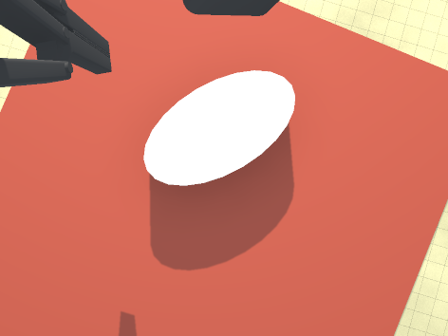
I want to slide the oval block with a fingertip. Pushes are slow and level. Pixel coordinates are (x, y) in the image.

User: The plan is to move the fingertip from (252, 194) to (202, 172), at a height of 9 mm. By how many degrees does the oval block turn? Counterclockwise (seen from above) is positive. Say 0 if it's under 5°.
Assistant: -22
